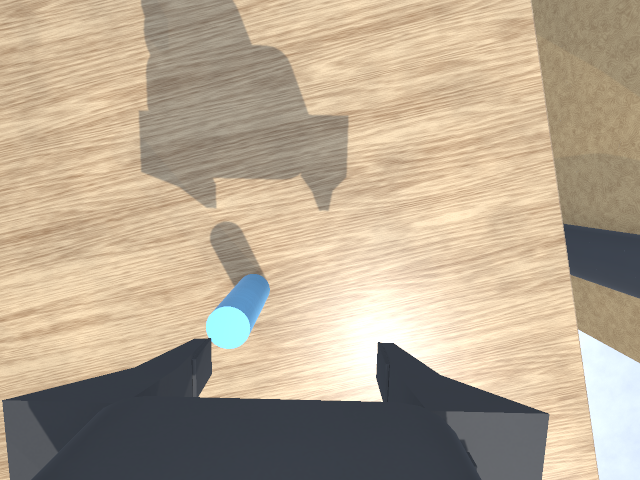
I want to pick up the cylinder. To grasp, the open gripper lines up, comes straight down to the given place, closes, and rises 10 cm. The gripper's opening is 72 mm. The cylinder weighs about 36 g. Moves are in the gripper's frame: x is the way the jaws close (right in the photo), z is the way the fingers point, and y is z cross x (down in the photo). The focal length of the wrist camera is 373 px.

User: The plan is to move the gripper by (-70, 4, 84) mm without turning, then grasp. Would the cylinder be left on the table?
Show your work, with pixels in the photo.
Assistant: Open fingertips: (143, 303) and (252, 306)
Their height above the table: 45 mm
Way in: a finger hits the cylinder at (242, 311).
Answer: Yes.

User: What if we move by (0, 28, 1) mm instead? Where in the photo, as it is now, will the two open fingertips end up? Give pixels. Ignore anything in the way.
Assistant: (213, 414) and (373, 418)

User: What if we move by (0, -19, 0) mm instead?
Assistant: (211, 314) and (378, 318)

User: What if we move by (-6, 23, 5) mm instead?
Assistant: (202, 398) and (359, 402)

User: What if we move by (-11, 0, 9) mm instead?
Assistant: (193, 346) and (349, 350)
